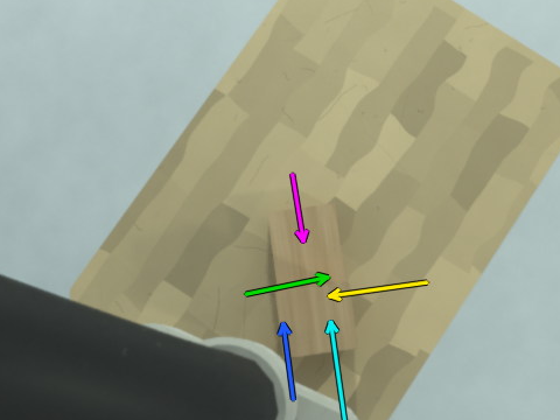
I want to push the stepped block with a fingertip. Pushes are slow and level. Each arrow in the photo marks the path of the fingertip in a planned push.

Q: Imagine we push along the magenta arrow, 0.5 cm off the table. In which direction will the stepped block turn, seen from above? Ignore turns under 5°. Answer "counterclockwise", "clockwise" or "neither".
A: neither

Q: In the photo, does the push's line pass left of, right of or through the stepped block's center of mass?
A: Through it

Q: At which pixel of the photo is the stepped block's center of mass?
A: [313, 299]

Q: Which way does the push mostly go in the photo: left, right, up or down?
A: down

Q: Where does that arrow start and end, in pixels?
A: From [292, 174] to [303, 241]
